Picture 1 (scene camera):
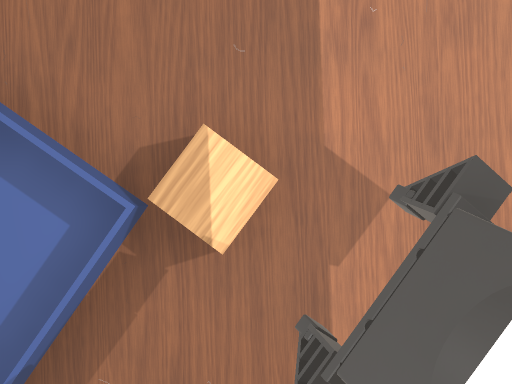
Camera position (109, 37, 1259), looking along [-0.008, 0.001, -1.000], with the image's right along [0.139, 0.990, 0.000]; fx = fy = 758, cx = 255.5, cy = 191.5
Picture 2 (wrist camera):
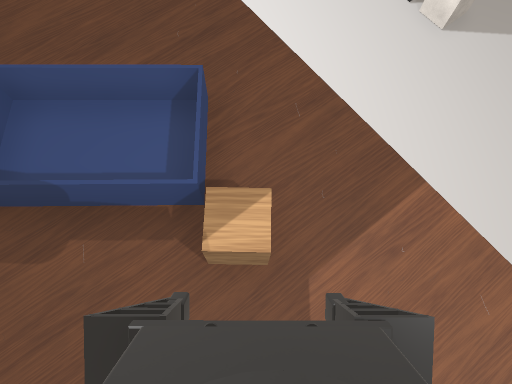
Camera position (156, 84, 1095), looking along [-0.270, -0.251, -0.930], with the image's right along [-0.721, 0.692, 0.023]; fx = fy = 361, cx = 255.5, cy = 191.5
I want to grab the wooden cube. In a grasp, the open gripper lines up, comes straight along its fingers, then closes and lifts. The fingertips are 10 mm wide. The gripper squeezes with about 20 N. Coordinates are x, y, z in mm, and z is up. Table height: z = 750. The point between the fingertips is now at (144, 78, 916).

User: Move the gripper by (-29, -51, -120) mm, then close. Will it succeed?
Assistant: Yes

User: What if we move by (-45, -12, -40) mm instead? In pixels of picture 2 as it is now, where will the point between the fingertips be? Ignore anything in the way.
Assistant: (295, 242)

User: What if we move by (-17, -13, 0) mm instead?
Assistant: (263, 260)

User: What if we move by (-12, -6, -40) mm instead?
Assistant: (262, 288)
